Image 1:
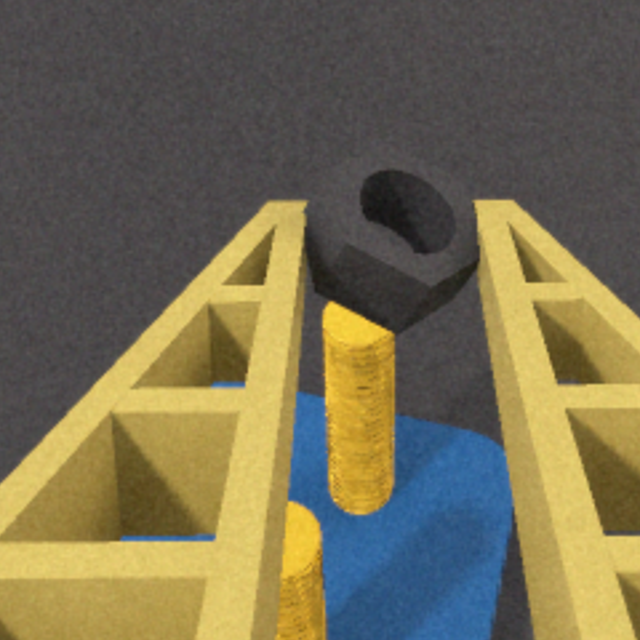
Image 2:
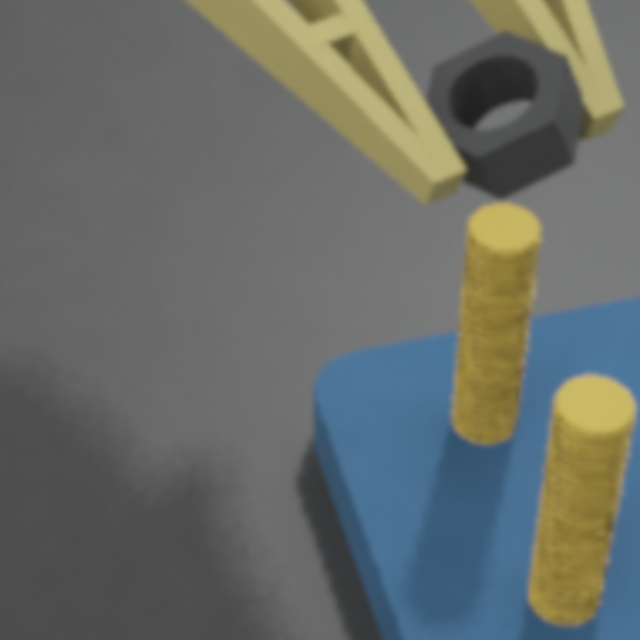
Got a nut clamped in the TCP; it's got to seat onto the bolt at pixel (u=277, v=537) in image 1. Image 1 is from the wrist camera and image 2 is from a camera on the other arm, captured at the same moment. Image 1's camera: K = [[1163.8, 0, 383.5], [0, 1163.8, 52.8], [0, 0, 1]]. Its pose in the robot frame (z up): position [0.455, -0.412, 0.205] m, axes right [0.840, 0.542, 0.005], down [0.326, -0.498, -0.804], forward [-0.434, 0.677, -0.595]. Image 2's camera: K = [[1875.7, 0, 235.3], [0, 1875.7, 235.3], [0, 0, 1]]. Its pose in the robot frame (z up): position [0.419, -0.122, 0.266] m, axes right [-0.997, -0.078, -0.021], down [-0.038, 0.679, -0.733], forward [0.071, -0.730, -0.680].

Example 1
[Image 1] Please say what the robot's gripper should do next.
Swing the nut's top 23 deg to the left and 5 deg away from the viewer, pivoting on its bottom. Shift the nut 14.1 mm to the left and 15.3 mm toward the viewer. Then slide it straight on.
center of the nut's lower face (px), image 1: (375,261)
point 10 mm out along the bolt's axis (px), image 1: (273,494)
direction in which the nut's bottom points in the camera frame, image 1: [-0.40, 0.70, 0.59]
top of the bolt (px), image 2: (504,226)
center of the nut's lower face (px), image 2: (513,137)
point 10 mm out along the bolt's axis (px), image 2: (509,179)
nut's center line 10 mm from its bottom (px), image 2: (492,93)
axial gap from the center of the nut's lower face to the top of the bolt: 35.7 mm
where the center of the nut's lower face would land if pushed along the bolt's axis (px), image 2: (495,317)
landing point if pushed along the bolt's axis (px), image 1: (375,433)
